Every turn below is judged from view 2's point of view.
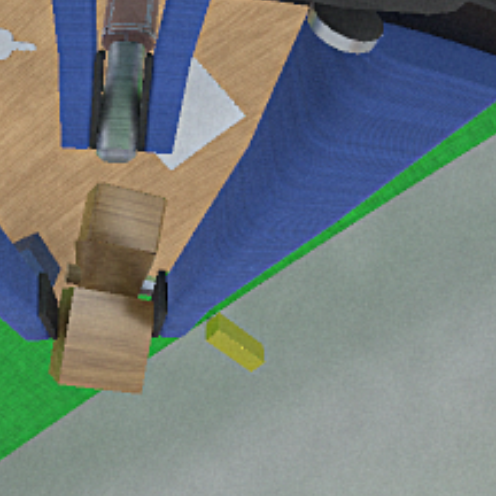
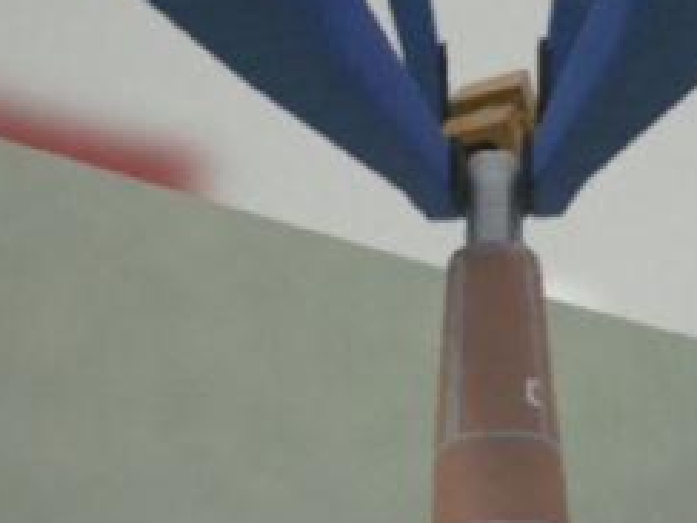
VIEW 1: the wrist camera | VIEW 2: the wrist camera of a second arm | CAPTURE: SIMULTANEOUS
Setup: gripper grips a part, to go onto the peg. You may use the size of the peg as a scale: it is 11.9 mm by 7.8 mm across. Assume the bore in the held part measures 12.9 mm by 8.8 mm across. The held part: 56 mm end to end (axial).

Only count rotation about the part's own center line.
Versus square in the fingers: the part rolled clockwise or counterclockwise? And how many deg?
counterclockwise, 14°
